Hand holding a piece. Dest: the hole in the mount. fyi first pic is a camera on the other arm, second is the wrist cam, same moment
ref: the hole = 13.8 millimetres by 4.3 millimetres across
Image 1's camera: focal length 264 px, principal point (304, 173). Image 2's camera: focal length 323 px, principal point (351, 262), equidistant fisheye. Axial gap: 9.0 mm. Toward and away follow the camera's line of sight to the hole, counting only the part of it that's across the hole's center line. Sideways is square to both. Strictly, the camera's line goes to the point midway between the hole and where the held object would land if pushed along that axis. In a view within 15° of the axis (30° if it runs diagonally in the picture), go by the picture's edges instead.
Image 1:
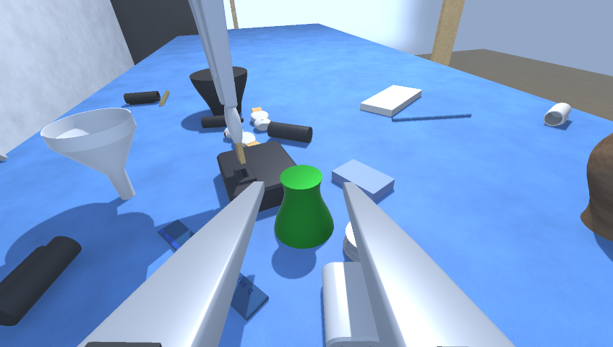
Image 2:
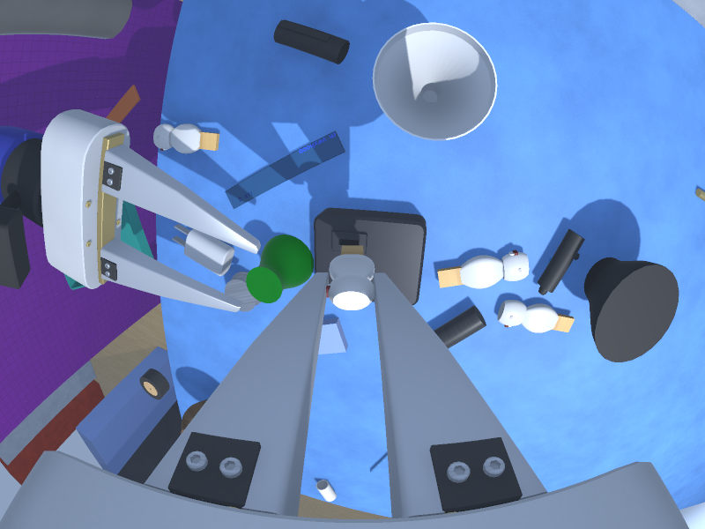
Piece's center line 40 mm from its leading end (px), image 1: (231, 112)
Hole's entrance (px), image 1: (244, 172)

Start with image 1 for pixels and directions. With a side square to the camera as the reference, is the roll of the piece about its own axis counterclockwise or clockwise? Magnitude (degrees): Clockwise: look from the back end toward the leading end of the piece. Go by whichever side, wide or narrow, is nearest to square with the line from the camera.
Counterclockwise, 7°
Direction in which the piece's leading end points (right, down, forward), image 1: [0.11, 0.91, 0.41]

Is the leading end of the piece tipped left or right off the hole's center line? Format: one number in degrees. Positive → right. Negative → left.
+1
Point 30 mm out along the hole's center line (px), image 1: (238, 140)
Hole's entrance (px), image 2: (349, 242)
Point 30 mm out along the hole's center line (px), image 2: (338, 259)
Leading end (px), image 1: (242, 161)

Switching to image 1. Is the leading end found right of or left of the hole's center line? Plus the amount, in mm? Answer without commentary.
Left, 0.3 mm
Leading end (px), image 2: (352, 248)
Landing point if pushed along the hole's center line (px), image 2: (355, 243)
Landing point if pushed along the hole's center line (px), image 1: (243, 170)

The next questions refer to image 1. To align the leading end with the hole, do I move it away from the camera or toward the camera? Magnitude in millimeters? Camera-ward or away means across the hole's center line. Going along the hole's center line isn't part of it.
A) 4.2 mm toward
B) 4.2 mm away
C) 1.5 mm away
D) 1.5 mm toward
A

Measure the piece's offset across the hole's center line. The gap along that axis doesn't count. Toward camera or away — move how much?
4.2 mm toward the camera.

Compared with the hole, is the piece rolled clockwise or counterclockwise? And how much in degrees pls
Counterclockwise, 1°
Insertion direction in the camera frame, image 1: [0.04, 0.83, 0.56]
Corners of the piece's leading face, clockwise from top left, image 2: (342, 245), (362, 245), (362, 251), (342, 250)
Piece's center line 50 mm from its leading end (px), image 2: (351, 283)

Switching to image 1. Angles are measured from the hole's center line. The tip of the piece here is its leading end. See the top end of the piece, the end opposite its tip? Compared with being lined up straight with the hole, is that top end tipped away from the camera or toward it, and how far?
Away from the camera, 11 degrees.

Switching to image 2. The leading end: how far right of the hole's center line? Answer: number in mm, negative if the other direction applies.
+3.8

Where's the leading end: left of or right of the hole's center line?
Right
